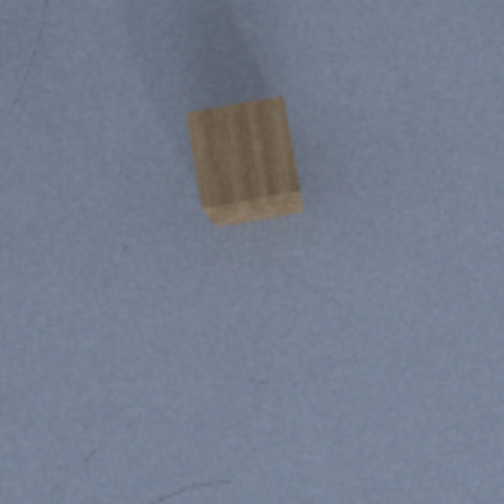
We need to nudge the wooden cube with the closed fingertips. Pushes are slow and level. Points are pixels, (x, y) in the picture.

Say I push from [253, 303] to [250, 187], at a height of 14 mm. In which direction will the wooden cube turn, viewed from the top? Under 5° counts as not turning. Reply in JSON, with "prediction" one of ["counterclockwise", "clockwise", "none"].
{"prediction": "none"}
